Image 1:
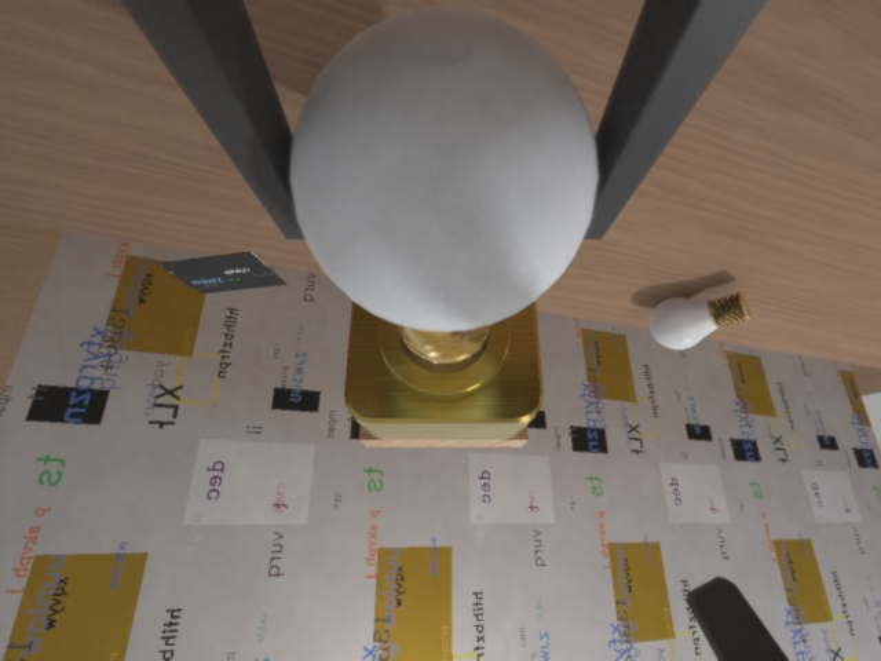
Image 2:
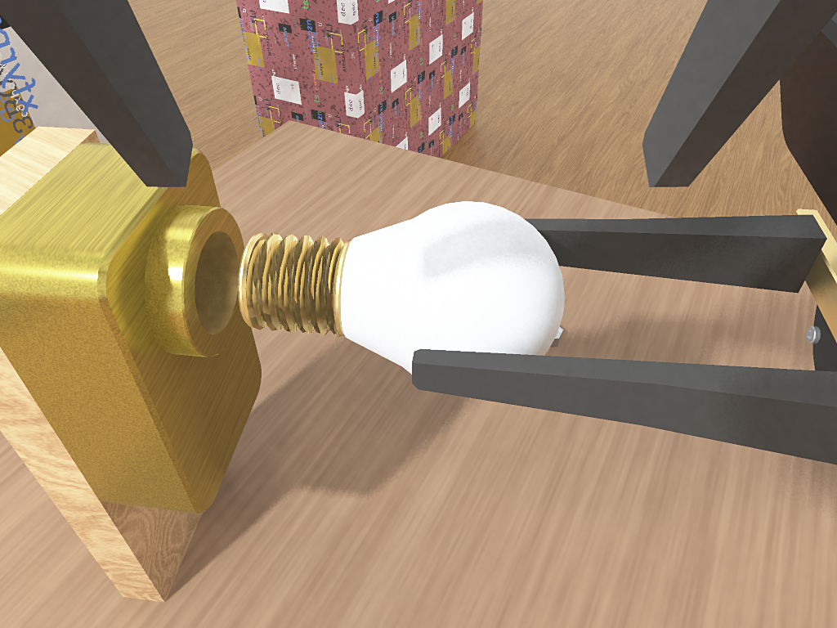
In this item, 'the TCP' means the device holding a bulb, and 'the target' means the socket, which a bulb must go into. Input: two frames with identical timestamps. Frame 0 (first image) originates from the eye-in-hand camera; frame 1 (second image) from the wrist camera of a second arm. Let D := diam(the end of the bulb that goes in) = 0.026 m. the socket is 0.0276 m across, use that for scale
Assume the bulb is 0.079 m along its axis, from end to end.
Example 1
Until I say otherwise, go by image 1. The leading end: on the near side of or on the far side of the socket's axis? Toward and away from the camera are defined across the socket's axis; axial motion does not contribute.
Near side
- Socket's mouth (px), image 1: (444, 329)
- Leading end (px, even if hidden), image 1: (443, 321)
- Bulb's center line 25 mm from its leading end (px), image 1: (443, 277)
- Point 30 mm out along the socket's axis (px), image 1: (444, 281)
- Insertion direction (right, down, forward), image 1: [0.00, 0.38, 0.92]
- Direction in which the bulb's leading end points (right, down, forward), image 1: [0.00, 0.38, 0.92]
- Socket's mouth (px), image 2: (218, 282)
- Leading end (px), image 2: (255, 280)
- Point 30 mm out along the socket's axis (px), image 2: (328, 291)
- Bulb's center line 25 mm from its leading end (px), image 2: (348, 287)
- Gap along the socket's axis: 10.4 mm
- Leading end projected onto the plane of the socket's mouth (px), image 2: (217, 277)
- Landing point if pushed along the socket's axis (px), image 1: (443, 335)
